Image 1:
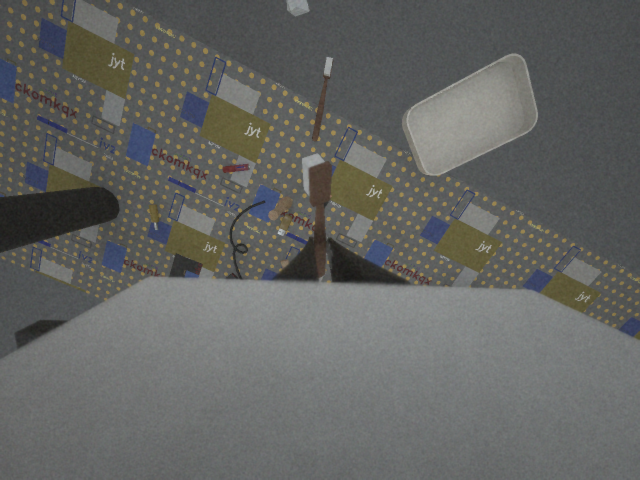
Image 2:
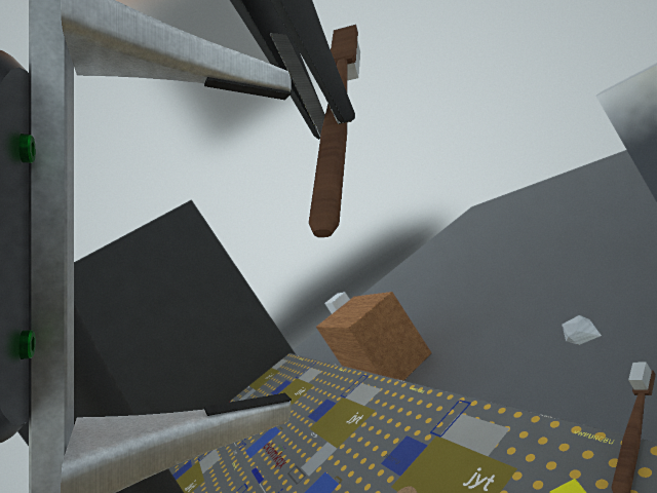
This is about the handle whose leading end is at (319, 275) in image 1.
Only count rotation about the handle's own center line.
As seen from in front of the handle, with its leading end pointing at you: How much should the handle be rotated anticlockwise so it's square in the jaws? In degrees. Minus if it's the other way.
29.5
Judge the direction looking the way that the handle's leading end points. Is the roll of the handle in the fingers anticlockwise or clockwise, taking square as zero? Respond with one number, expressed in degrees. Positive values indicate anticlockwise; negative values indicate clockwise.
29.5
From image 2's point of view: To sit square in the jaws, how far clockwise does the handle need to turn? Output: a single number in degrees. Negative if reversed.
-29.5
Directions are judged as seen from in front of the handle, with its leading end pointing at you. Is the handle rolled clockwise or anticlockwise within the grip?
Clockwise
